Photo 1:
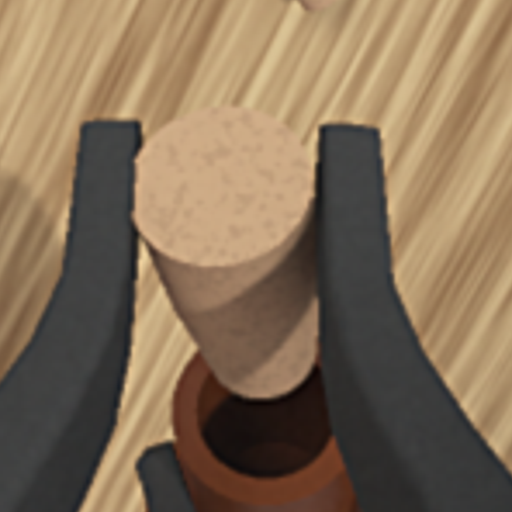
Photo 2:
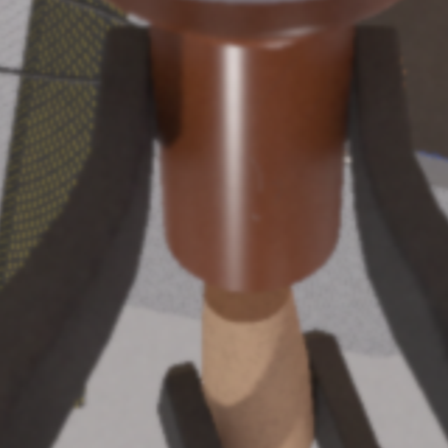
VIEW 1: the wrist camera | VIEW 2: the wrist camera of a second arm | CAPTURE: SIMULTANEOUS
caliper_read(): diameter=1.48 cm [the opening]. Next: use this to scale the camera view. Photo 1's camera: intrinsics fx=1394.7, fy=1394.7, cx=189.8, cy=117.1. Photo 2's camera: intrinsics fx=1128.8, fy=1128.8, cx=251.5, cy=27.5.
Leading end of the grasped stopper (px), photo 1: (261, 346)
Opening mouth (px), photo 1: (266, 410)
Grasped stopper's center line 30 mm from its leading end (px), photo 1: (221, 193)
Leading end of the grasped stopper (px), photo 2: (246, 287)
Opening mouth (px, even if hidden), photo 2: (252, 223)
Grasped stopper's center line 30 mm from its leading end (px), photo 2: (260, 426)
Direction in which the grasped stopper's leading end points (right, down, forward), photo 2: [-0.06, -0.78, -0.62]
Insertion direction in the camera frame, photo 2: [0.00, -0.81, -0.59]
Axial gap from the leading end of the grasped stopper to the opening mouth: 12.7 mm
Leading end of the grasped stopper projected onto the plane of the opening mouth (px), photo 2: (246, 212)
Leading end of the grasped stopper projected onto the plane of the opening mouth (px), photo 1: (266, 393)

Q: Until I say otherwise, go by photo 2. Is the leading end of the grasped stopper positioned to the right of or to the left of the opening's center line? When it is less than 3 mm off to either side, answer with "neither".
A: neither

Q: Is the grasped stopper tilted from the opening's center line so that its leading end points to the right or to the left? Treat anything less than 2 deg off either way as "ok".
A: Left

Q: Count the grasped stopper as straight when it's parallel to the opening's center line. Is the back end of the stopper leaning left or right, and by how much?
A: Right, 3.4°

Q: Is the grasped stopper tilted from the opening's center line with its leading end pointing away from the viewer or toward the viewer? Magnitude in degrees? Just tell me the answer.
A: Toward, 2.4 deg

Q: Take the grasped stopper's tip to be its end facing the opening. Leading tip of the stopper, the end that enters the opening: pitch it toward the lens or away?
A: Away

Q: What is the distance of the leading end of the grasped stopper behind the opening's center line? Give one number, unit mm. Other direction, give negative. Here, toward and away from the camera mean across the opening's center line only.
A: 1.7

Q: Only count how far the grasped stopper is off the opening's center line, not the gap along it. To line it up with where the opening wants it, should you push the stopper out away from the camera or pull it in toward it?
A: Pull in
